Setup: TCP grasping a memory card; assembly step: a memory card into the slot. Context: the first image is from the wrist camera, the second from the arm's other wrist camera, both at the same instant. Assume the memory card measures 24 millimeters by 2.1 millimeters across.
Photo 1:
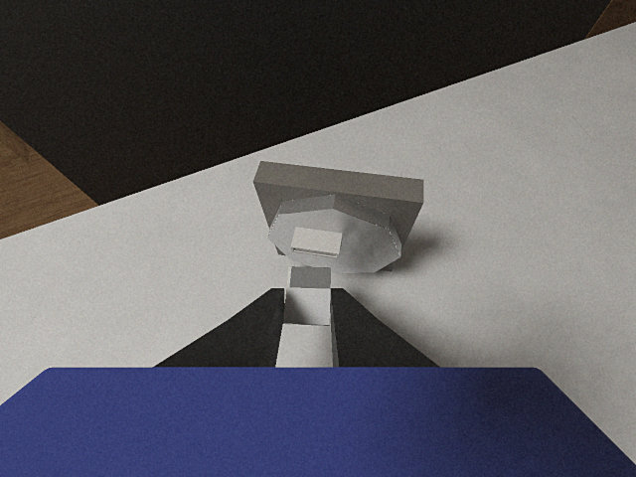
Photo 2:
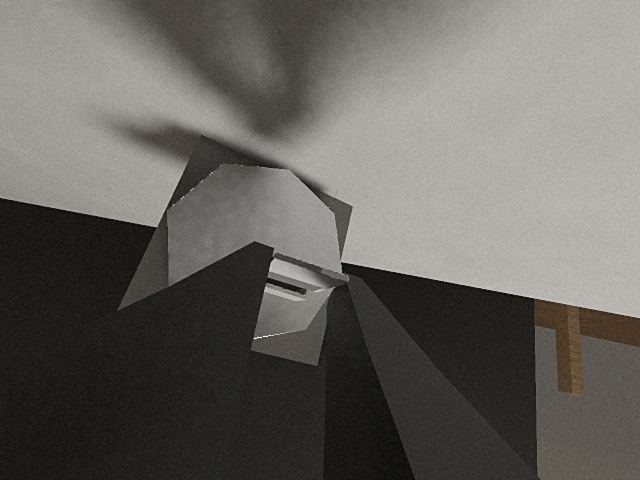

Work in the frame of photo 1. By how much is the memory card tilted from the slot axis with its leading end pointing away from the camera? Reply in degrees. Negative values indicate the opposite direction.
1

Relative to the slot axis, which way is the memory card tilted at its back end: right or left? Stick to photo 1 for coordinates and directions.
right

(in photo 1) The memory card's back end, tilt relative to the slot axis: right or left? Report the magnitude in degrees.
right, 7°
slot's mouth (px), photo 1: [314, 253]
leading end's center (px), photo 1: [310, 267]
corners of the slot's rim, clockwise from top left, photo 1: [293, 248], [336, 254], [336, 257], [294, 251]
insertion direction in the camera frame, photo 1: [0.18, -0.86, 0.48]
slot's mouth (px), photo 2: [279, 282]
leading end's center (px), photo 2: [289, 281]
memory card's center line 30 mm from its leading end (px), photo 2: [311, 268]
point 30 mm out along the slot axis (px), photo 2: [307, 274]
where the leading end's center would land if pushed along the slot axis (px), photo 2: [281, 283]
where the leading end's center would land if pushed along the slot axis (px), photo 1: [313, 252]
